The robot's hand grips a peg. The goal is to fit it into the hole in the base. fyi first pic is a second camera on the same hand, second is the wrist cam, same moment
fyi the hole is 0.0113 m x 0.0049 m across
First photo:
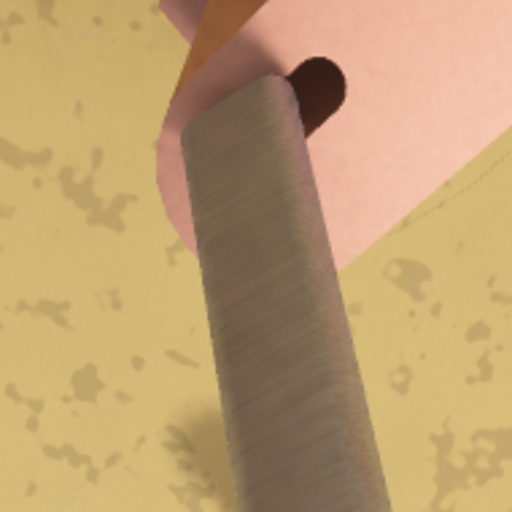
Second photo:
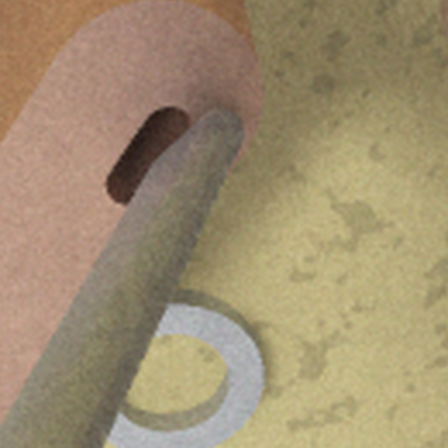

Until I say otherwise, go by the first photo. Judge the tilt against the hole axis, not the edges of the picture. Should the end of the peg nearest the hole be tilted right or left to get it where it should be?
right
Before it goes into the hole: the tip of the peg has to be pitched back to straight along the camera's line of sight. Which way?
Away from the lens
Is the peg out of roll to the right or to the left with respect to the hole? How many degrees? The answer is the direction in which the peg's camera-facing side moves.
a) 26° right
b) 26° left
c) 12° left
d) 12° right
d
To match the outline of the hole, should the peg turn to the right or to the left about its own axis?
Left
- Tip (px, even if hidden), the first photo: (237, 116)
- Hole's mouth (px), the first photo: (290, 113)
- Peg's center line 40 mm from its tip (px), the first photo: (296, 423)
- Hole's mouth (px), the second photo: (149, 157)
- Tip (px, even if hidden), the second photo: (196, 153)
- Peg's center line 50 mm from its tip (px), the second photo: (84, 368)
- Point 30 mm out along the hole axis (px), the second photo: (169, 332)
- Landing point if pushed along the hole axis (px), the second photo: (195, 144)
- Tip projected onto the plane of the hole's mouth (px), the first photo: (238, 111)
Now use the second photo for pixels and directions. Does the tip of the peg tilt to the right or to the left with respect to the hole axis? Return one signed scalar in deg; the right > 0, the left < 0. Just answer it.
+12
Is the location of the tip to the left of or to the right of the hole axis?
Right
